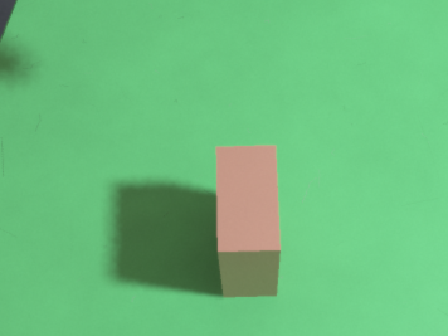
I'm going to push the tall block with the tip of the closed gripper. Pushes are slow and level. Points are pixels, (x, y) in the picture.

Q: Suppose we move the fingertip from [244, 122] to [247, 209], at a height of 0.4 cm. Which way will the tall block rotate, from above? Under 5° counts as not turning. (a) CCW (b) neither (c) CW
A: b
